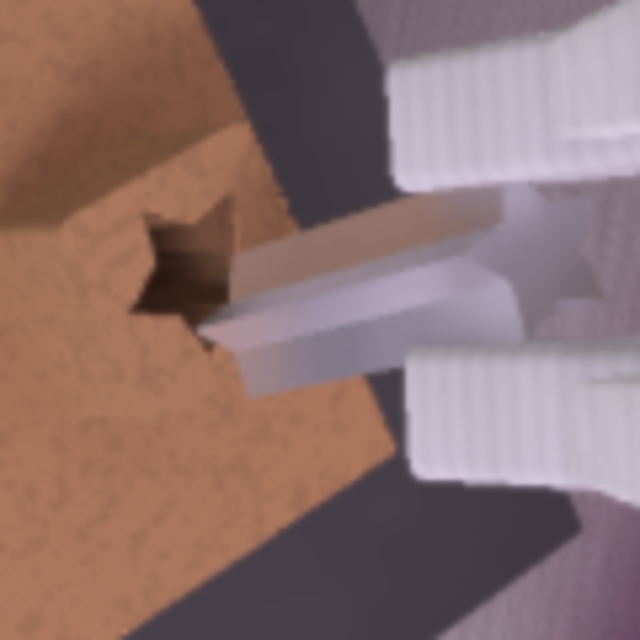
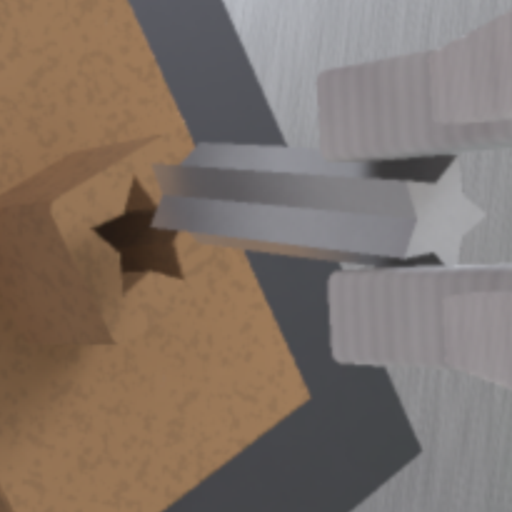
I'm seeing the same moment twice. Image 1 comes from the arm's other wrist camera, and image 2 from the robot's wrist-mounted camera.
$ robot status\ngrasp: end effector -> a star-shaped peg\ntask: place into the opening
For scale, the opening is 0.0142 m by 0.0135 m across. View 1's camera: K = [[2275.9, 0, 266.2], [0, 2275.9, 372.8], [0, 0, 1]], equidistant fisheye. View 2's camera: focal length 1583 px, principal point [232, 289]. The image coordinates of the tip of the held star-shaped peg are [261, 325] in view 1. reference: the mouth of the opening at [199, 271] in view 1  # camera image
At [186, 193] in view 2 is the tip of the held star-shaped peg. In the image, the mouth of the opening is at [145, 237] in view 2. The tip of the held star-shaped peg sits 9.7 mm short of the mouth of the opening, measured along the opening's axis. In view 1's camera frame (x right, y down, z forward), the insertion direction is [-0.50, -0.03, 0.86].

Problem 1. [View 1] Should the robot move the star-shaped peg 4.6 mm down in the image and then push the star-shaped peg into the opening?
Not yet. That move goes the wrong way. Tilt the star-shaped peg's rear end 7.4° down in the image and 2.9° away from the camera, pivoting on its leading end. Roll it 25.0° counterclockwise, as seen from its rear end. Move the star-shaped peg 4.6 mm up in the image. Then guide it straight in.
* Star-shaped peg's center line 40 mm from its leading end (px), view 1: [532, 252]
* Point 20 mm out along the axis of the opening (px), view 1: [322, 267]
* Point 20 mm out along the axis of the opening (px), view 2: [242, 228]
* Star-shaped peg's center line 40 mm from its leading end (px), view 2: [435, 216]
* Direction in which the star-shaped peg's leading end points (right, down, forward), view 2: [-0.62, -0.10, 0.78]
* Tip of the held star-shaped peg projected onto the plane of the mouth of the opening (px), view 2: [141, 199]
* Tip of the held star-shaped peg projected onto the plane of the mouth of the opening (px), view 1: [204, 324]
